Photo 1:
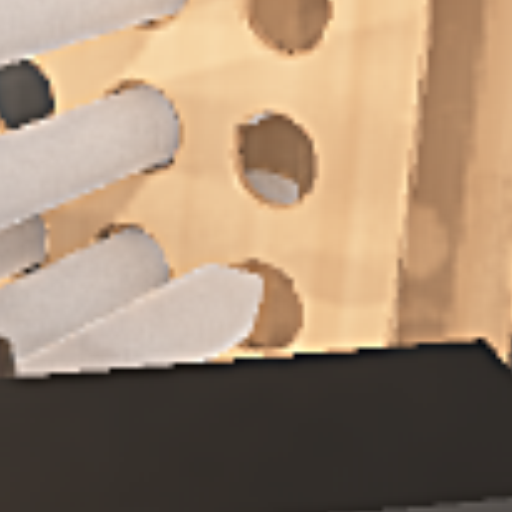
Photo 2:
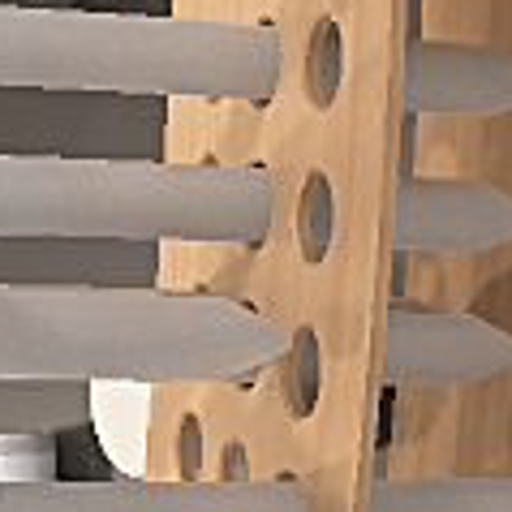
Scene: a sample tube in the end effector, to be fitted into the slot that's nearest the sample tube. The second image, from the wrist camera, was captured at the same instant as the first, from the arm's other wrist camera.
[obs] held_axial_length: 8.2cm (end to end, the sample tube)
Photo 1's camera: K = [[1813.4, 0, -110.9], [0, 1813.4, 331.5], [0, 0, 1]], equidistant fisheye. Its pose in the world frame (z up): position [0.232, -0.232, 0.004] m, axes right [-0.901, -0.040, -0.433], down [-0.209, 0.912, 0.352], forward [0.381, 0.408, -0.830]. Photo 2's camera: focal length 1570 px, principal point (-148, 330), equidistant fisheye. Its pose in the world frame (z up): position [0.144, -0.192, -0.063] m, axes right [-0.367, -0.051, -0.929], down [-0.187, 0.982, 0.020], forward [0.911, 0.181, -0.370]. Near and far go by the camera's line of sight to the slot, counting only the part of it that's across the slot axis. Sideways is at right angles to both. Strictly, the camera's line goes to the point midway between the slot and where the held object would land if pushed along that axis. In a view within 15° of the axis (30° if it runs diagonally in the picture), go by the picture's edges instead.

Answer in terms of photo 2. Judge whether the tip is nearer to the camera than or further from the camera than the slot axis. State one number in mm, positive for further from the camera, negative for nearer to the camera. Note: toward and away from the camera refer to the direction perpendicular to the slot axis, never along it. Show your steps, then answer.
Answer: Photo 2: tip at (289, 340), slot at (299, 371)
Photo 1: tip at (255, 283), slot at (258, 308)
Let g be the gap along the axis, d the offset away from photo 2's camera, and s the offset downward in photo 2
s ≈ -3.1 mm
In photo 2 it looks 1.1 mm out along the axis: 0.91 g + 0.4 d = 1.1
In photo 1 it looks -2.2 mm across the axis (down is positive): -0.53 d + 0.85 s = -2.2
Solving: g = 1.6 mm, d = -0.8 mm
So: -0.8
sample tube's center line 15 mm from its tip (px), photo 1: (177, 328)
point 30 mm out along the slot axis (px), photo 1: (92, 405)
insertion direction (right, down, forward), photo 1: [0.64, -0.30, 0.71]
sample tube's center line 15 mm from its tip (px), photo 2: (149, 337)
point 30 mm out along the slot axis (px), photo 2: (14, 367)
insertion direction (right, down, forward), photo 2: [0.99, 0.02, 0.13]
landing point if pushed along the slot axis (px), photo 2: (303, 340)
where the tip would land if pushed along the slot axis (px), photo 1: (263, 279)
